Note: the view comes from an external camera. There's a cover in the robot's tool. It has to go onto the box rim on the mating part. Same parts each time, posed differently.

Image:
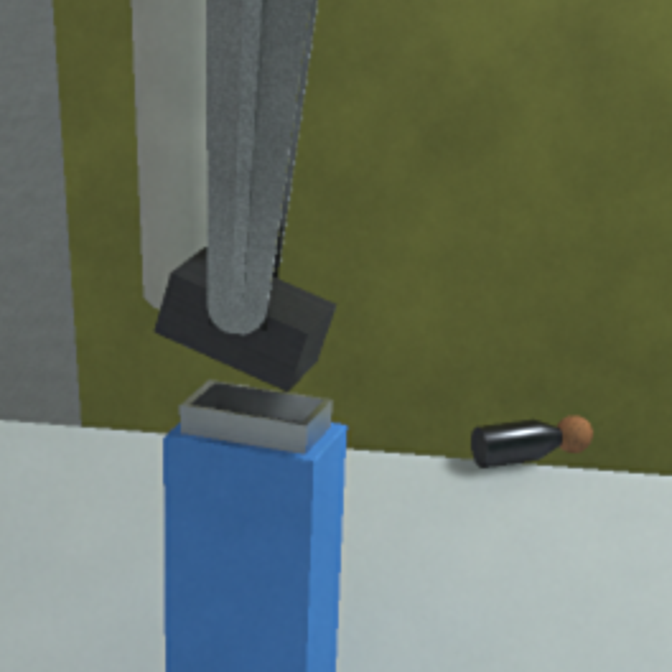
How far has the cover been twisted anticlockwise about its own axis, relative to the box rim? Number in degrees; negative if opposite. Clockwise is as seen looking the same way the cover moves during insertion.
1
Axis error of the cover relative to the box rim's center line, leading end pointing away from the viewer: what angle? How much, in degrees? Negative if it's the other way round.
6
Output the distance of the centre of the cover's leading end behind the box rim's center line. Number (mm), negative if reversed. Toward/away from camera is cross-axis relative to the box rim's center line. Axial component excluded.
8.1
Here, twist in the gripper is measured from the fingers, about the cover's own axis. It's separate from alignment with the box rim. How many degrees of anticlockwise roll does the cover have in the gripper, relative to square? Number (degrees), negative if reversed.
-14

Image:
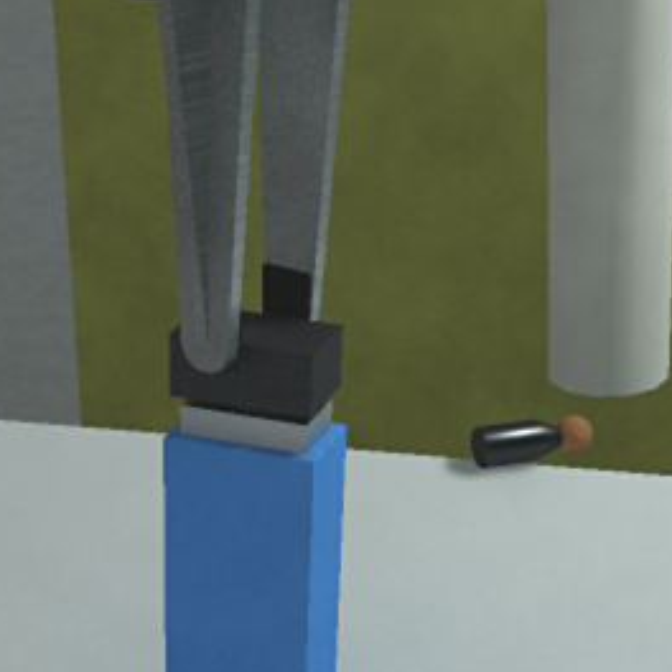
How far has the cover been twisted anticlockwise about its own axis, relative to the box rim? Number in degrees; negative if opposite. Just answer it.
0
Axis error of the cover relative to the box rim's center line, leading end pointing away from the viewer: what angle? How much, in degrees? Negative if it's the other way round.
0
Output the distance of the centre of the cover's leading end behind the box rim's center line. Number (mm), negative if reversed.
0.1
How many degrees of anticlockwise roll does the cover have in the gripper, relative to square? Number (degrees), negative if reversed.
16

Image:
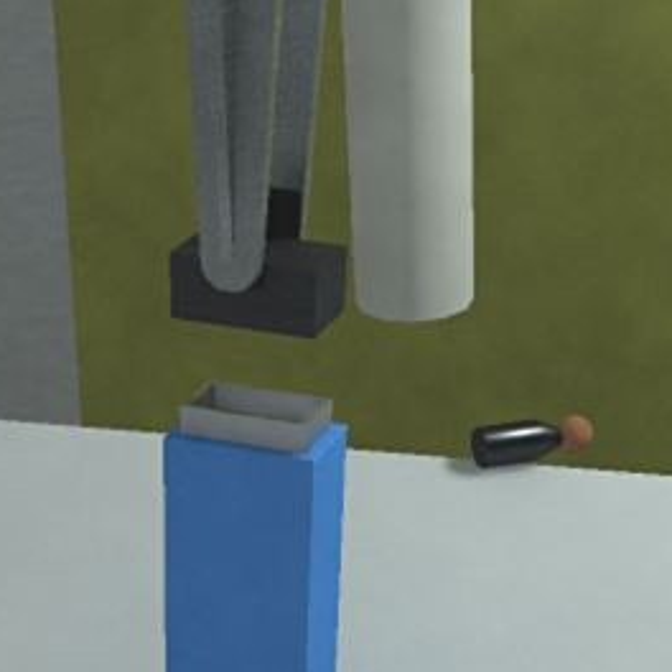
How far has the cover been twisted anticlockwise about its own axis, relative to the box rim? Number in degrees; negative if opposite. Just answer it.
0
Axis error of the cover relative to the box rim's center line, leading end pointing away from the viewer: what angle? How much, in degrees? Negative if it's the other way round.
0
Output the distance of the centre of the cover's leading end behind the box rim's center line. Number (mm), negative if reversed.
0.0
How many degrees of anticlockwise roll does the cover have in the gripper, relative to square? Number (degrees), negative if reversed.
0

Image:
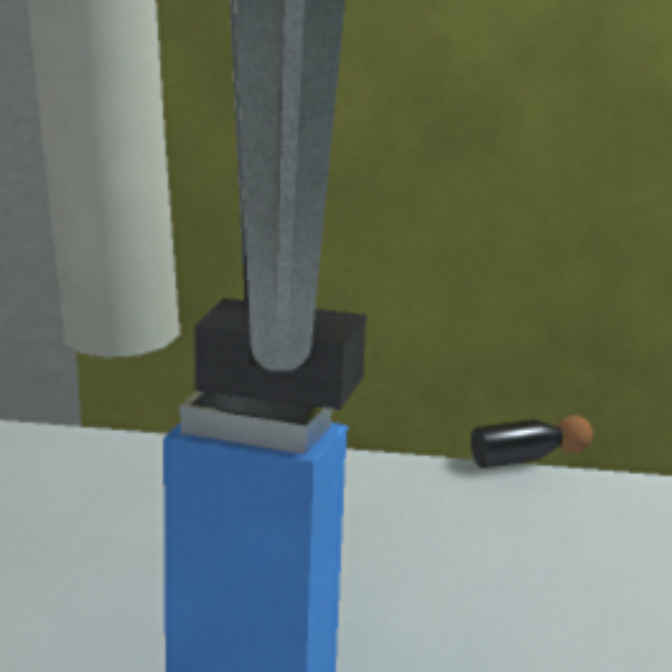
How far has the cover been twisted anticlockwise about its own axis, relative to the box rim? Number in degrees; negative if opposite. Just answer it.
4
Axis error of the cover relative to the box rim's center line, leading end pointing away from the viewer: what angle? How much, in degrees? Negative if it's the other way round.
0
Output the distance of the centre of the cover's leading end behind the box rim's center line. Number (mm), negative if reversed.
-2.9
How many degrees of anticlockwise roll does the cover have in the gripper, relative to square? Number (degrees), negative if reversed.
-20

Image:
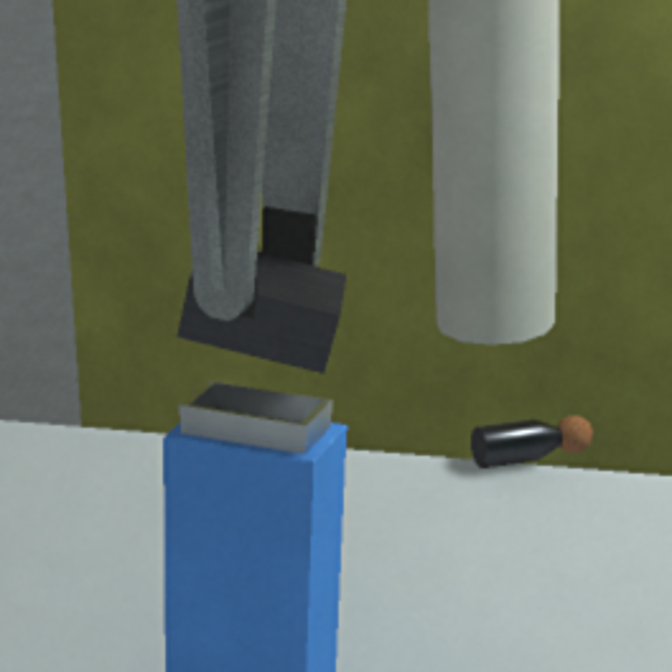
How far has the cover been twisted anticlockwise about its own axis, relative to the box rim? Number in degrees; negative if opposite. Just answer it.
16
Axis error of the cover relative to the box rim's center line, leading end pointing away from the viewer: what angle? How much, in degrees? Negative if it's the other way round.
9
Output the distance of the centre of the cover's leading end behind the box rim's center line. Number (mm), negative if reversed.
6.0
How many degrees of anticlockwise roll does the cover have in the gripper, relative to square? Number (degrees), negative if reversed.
22
